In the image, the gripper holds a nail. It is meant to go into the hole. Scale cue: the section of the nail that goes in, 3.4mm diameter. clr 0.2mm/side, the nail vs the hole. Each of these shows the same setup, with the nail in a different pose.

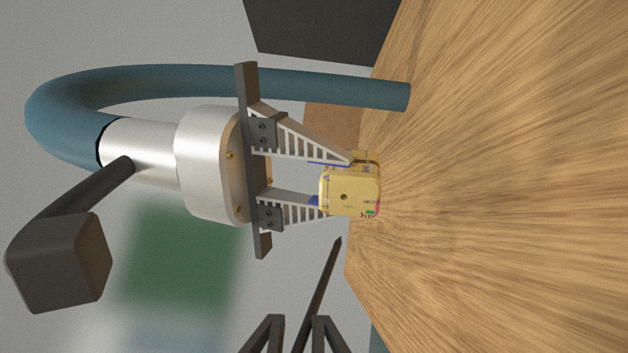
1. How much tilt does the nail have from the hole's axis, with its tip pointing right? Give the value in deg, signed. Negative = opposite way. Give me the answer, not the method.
+8
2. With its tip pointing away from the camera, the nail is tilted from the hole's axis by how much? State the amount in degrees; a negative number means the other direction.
+2
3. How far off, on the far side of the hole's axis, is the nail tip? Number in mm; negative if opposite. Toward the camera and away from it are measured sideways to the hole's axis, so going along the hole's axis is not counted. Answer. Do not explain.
+3.3
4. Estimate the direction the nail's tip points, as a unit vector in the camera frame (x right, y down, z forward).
[0.28, -0.39, 0.88]
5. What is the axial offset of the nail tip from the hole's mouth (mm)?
29.4

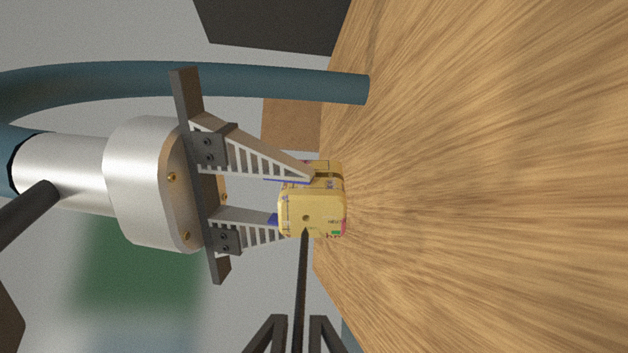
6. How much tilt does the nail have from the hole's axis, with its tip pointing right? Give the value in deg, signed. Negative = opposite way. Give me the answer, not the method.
0
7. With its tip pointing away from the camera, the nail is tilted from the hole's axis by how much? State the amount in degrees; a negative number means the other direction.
0
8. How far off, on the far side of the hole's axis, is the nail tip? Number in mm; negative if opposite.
0.0
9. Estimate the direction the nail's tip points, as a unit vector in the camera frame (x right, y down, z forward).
[0.02, -0.47, 0.89]
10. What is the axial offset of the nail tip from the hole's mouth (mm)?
6.8

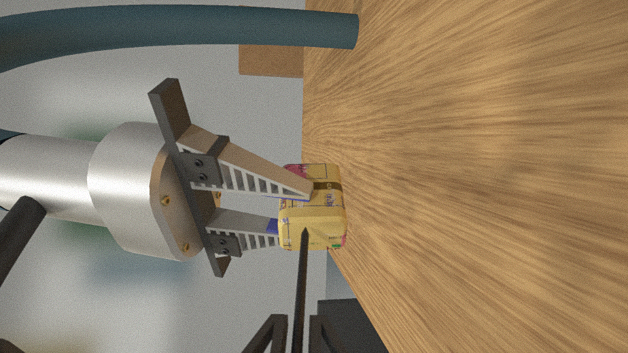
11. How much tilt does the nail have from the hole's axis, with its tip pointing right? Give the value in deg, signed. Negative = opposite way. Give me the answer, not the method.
+3
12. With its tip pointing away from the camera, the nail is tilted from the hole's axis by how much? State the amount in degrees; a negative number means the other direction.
+13
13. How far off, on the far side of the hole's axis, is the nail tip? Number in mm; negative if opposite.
-8.5
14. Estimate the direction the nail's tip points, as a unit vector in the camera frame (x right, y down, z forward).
[0.02, -0.47, 0.89]
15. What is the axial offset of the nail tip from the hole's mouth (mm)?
1.8

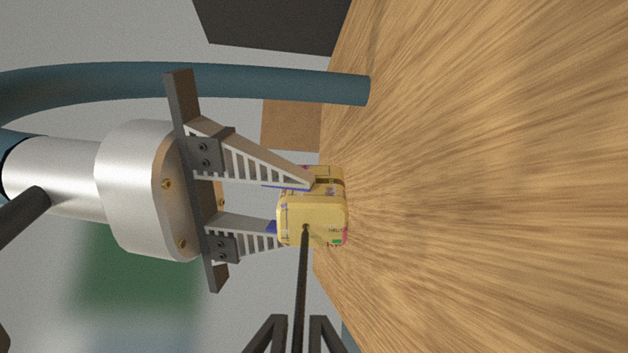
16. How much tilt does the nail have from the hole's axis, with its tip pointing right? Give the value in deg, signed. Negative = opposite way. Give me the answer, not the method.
0
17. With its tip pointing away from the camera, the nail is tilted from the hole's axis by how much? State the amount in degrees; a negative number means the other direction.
0
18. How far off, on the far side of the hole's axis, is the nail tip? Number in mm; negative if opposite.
+0.1
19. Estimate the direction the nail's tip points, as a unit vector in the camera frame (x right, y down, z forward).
[0.02, -0.47, 0.88]
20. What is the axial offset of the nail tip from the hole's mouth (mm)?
0.2

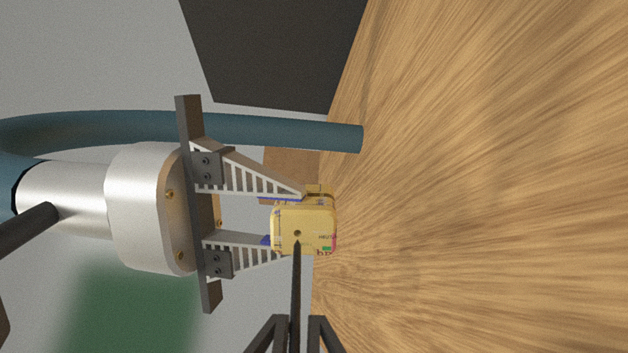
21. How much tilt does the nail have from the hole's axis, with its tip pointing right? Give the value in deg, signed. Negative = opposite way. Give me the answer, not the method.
-3
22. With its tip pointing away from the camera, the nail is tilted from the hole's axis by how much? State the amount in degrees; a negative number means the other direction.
-2
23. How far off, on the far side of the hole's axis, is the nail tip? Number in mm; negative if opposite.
-0.9
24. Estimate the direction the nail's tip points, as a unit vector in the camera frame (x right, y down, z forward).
[-0.03, -0.34, 0.94]
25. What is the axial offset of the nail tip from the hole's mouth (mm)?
7.9

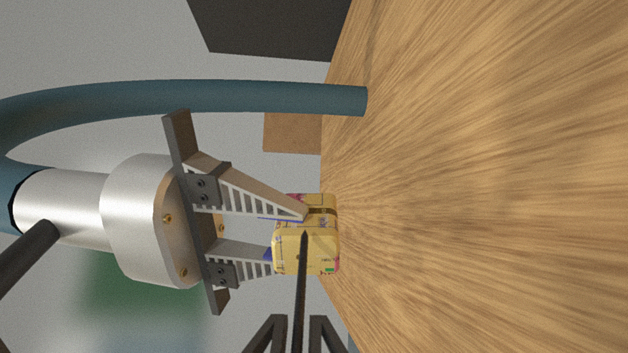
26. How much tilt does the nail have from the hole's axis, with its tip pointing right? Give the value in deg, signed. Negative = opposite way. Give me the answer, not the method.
0
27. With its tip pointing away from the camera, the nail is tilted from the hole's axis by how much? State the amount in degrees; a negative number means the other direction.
+2
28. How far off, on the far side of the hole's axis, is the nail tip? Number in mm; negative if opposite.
-16.0
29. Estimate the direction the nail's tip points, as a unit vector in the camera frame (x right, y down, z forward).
[0.02, -0.44, 0.90]
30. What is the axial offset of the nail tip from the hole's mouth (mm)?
0.2

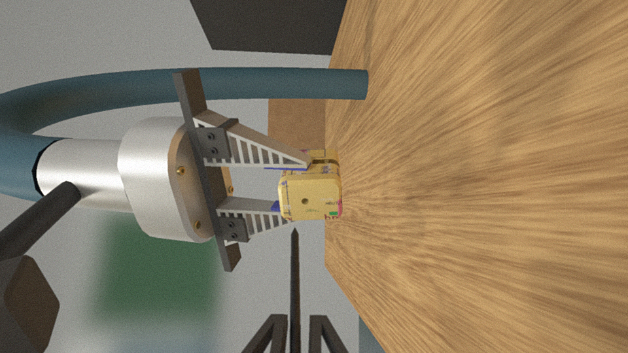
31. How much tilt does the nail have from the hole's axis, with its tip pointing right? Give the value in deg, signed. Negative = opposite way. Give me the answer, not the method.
-4
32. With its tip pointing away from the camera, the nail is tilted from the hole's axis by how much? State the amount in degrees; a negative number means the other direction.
+1
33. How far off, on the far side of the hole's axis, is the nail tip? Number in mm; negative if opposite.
+0.6
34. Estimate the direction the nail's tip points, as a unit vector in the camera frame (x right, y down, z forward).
[-0.05, -0.46, 0.89]
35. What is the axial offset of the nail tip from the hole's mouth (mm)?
21.6

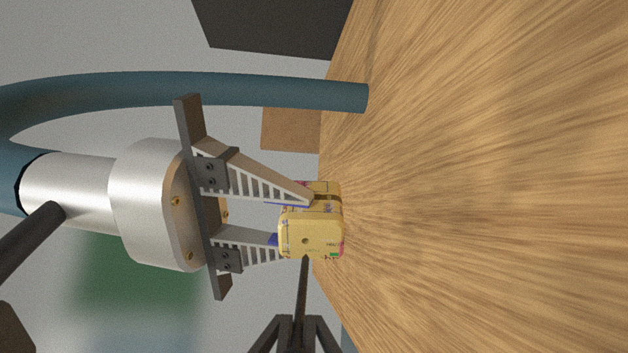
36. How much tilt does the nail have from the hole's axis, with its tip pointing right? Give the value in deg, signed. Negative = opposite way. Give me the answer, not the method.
+1
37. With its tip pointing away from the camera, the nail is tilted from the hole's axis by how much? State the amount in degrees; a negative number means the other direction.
+16
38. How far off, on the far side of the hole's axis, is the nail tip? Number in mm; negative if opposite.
+0.7
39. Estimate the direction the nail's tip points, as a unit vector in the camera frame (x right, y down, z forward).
[0.02, -0.21, 0.98]
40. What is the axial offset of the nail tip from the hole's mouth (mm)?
8.2
